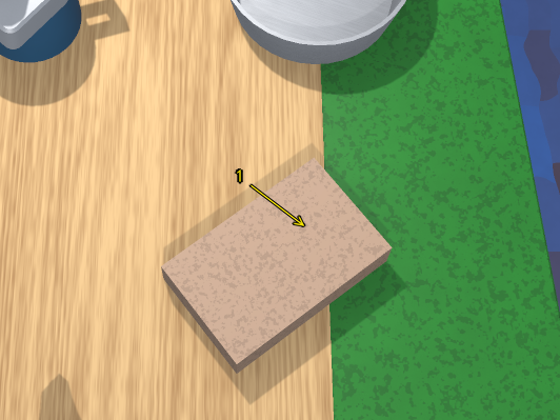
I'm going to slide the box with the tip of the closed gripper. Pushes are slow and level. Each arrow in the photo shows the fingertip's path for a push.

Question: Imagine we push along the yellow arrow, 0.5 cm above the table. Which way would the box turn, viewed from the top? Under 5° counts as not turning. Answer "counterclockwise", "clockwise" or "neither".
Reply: clockwise
